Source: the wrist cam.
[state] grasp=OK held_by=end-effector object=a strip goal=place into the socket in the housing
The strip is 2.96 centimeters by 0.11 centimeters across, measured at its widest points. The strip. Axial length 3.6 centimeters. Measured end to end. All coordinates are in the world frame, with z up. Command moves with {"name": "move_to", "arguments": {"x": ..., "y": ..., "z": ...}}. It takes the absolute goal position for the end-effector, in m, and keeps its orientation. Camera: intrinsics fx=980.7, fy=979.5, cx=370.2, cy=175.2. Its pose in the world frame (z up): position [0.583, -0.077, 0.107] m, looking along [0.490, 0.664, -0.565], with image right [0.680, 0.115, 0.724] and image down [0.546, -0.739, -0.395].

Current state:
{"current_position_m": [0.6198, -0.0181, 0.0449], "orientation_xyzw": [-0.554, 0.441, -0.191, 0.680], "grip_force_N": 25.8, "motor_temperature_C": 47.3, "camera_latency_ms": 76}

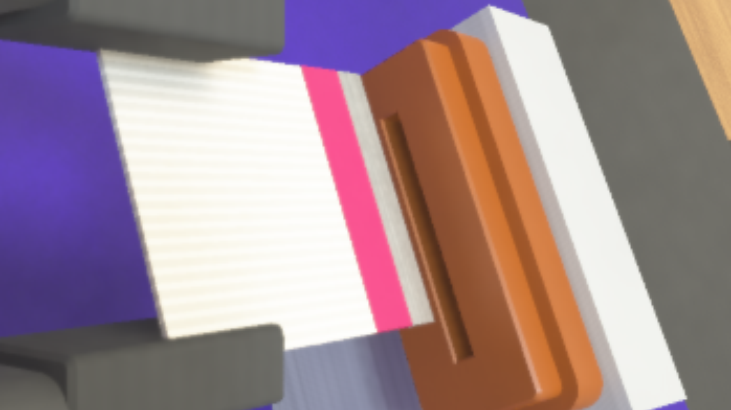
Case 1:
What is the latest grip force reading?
25.8 N

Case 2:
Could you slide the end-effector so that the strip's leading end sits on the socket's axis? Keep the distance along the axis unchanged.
{"name": "move_to", "arguments": {"x": 0.6217, "y": -0.0210, "z": 0.0427}}

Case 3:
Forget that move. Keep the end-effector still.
{"name": "move_to", "arguments": {"x": 0.6198, "y": -0.0181, "z": 0.0449}}
